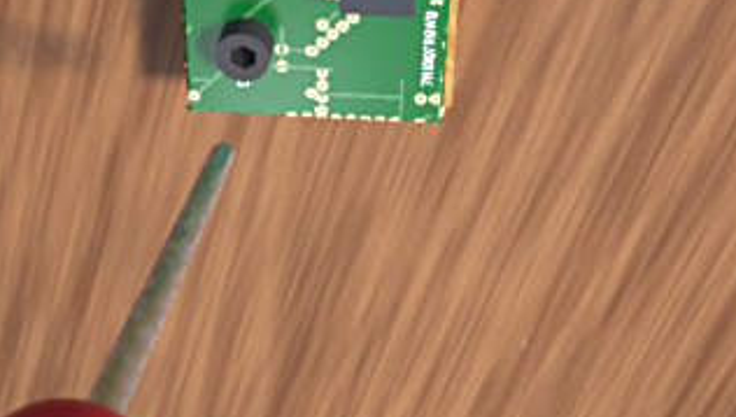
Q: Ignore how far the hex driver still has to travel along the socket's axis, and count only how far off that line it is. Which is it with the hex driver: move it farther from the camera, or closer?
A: Move it closer to the camera, 3.0 mm.
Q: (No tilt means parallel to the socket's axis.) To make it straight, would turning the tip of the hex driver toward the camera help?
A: Yes
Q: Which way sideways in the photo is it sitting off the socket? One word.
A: right
